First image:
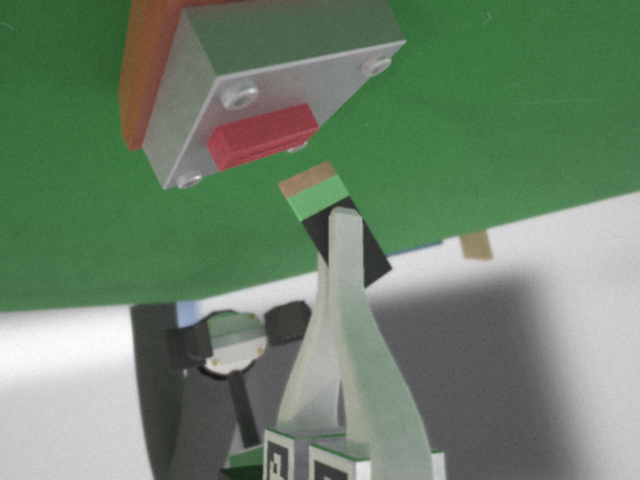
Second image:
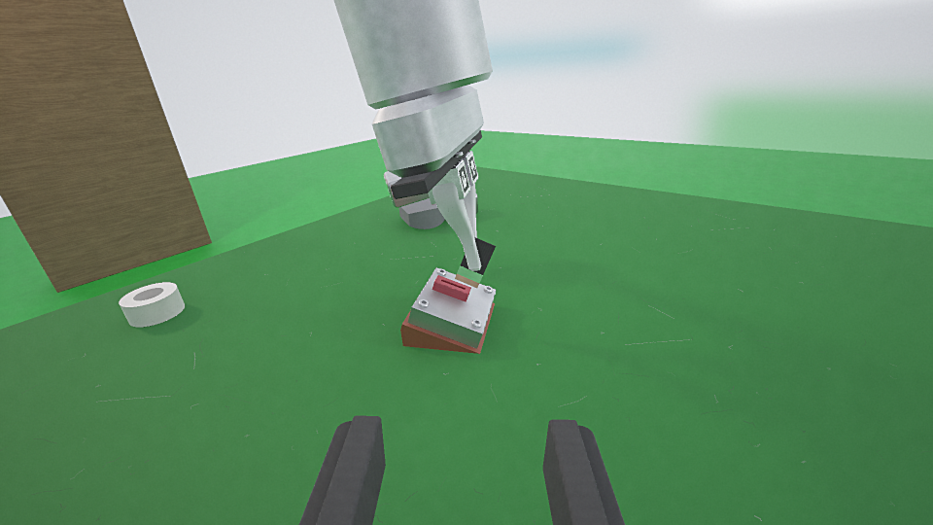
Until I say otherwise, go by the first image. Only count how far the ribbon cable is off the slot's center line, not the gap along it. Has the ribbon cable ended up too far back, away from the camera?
Yes
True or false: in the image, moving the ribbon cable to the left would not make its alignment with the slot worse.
True
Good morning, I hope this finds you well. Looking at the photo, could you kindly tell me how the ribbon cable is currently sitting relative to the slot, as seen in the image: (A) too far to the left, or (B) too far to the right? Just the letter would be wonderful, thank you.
B
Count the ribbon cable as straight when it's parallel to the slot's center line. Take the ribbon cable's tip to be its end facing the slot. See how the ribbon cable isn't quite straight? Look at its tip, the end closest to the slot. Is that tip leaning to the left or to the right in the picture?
Left
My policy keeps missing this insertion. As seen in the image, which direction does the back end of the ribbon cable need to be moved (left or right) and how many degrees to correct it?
Left, 5 degrees
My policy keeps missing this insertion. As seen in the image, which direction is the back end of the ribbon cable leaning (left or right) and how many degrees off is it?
Right, 5 degrees
